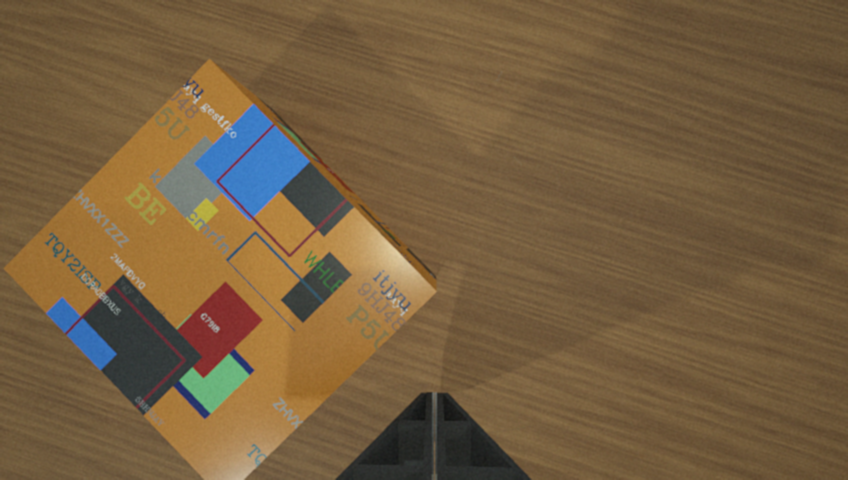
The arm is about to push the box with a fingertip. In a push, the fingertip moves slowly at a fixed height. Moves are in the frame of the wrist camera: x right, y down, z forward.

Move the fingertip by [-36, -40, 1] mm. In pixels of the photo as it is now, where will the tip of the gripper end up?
[319, 281]

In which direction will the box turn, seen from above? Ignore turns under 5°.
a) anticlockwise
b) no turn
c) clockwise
a

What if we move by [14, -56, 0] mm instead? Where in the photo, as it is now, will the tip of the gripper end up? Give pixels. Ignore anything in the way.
[478, 230]

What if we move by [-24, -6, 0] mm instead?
[356, 392]
